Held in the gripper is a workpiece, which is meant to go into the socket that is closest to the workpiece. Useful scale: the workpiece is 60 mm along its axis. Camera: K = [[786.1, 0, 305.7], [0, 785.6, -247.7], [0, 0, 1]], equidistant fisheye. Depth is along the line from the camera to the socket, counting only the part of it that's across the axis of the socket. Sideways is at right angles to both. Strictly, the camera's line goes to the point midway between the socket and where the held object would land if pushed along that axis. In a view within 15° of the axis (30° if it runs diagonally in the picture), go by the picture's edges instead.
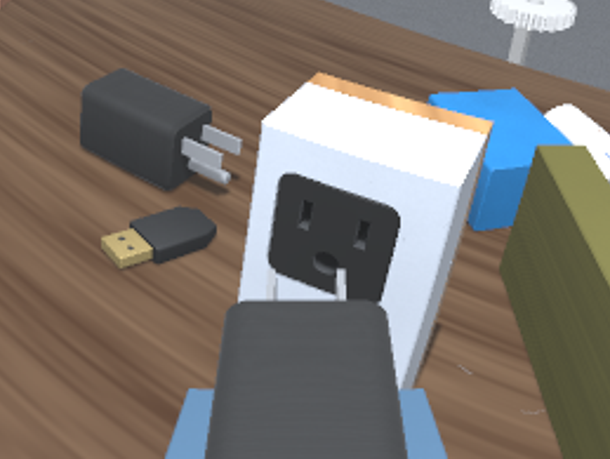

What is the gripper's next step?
Tilt the workpiece's tail end 21.8 deg left and 12.0 deg farther from the camera, pivoting on its leading end. Twist it 8.4 deg clockwise, as seen from its tail end. Move the workpiece 3.4 mm left and 0.8 mm closer to the camera. Then push it straight in.
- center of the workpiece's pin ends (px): (306, 300)
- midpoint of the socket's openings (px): (329, 243)
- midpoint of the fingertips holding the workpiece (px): (306, 412)
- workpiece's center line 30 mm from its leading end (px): (306, 408)
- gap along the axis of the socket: 17.4 mm
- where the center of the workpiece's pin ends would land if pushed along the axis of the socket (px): (341, 254)
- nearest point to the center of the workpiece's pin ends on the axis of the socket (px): (293, 288)
